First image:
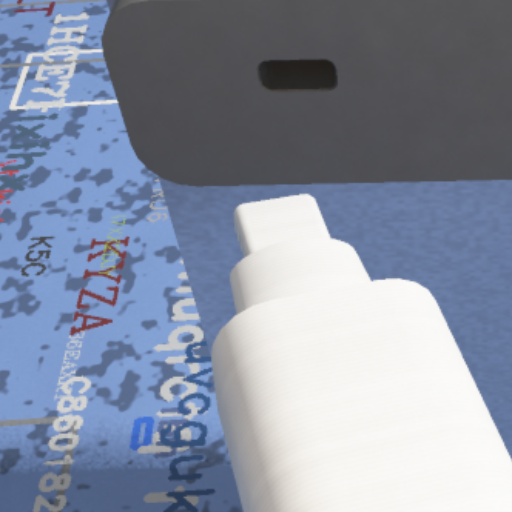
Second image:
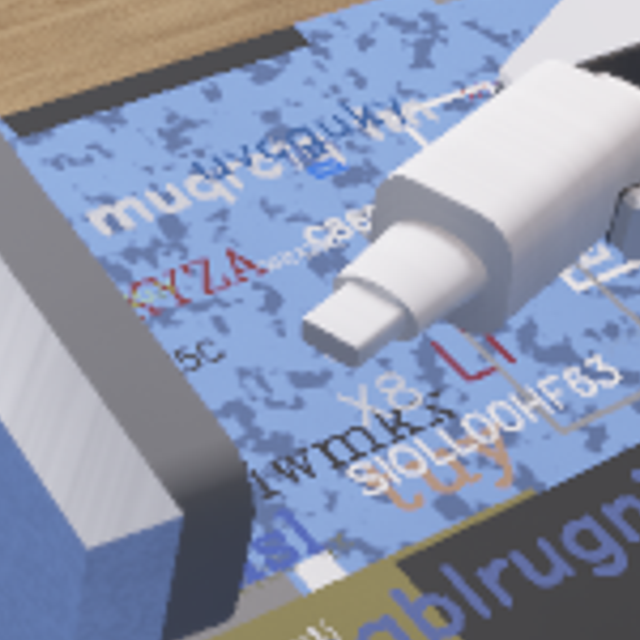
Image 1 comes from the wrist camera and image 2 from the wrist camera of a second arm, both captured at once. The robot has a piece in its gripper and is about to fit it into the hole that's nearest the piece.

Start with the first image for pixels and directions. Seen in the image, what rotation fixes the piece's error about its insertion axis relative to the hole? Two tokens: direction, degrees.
anticlockwise 6
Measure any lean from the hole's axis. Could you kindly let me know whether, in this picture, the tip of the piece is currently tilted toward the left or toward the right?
The tip is tilted toward the left.
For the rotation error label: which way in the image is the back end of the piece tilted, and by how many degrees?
Right, 19°
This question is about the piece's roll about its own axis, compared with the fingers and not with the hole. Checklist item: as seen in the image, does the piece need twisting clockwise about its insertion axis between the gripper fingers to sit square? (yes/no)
No
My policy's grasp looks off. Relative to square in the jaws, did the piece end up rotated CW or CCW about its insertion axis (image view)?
CW
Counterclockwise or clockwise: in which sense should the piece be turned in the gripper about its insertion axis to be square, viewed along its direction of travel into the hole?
Counterclockwise
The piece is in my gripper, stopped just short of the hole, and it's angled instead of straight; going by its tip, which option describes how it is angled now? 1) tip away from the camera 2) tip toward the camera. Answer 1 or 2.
1
